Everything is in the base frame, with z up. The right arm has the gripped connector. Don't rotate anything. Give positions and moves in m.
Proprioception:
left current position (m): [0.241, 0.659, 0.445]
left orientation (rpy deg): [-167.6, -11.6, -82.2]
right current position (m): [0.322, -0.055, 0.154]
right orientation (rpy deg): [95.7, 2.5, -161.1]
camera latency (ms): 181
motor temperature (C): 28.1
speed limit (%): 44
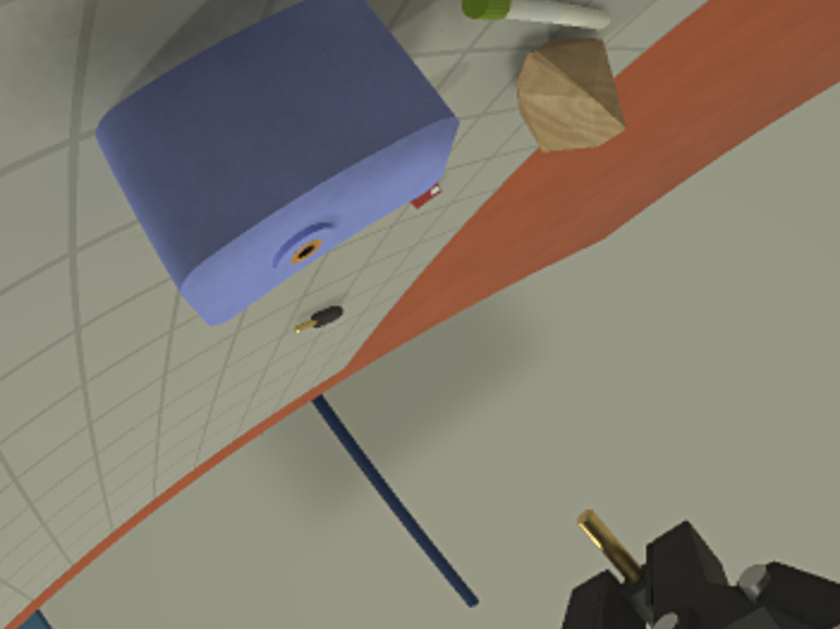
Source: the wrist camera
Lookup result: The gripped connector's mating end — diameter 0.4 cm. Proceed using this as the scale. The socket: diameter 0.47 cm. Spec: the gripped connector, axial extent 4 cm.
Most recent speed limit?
44%
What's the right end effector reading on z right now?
0.154 m
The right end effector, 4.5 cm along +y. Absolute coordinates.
[0.322, -0.010, 0.154]
